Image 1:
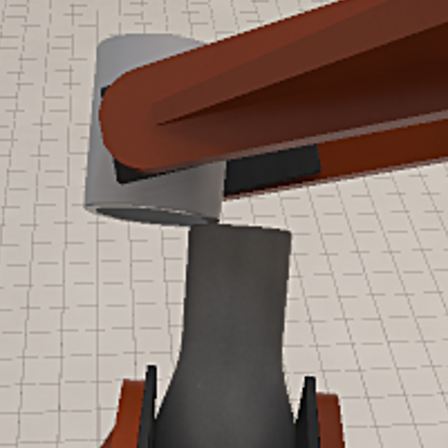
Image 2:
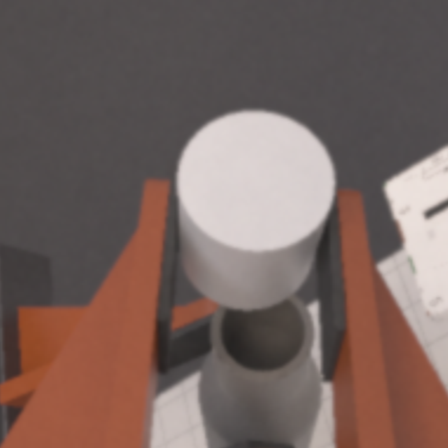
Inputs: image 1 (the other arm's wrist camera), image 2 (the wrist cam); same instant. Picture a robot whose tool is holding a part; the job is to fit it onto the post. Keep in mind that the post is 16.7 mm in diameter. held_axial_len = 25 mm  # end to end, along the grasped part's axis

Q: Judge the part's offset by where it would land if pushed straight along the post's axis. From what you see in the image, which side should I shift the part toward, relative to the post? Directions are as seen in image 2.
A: The right
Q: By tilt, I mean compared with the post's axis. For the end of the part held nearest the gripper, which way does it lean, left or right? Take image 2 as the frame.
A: right
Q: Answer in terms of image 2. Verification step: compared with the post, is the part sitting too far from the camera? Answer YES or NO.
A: YES
